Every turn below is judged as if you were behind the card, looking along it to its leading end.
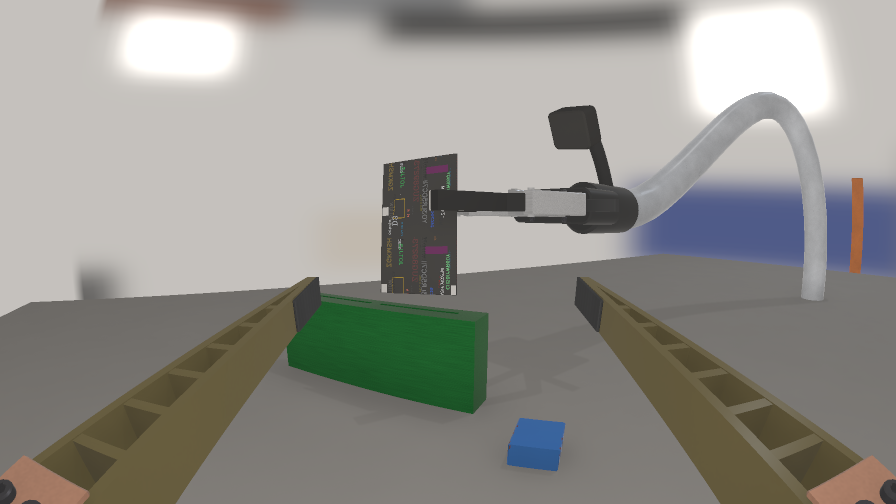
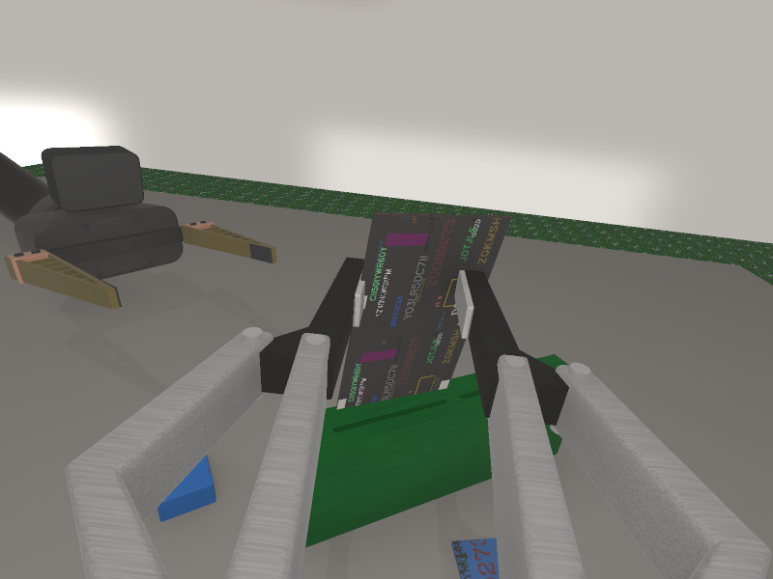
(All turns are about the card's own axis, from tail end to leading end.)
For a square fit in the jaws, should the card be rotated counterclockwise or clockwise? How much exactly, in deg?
Clockwise, 28°

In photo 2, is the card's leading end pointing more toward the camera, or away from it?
Away
